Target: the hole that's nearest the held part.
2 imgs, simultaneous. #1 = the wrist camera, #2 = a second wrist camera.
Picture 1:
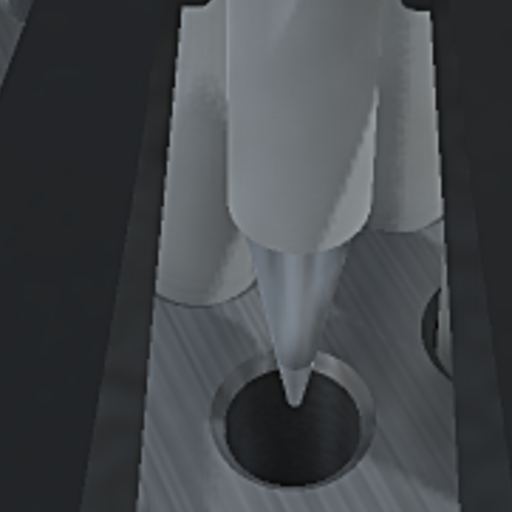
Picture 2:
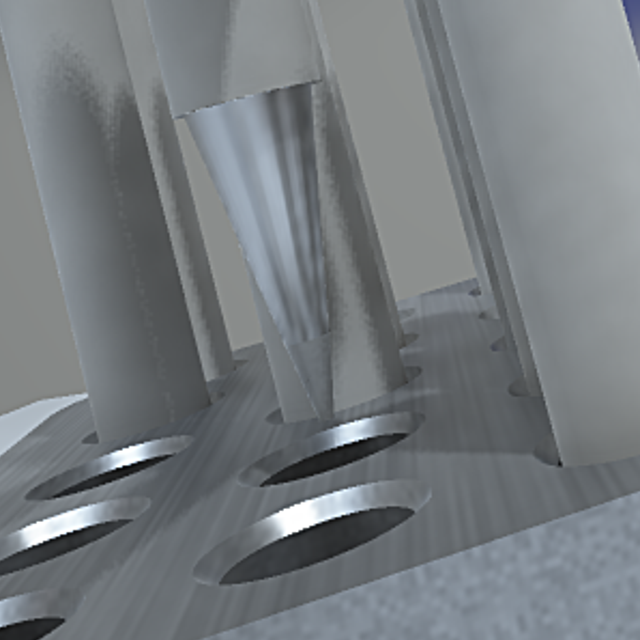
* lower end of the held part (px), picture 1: (294, 400)
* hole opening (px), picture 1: (292, 416)
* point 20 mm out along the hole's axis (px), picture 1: (294, 268)
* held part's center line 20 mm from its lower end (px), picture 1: (298, 250)
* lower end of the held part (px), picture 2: (327, 418)
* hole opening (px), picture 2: (332, 447)
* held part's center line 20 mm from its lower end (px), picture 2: (266, 175)
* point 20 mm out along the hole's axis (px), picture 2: (270, 204)
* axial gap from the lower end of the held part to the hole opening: 2.3 mm
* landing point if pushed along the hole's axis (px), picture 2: (334, 447)
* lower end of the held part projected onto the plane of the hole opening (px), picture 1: (294, 416)
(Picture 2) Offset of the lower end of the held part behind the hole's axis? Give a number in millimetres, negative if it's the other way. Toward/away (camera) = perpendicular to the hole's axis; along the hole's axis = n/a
-0.1
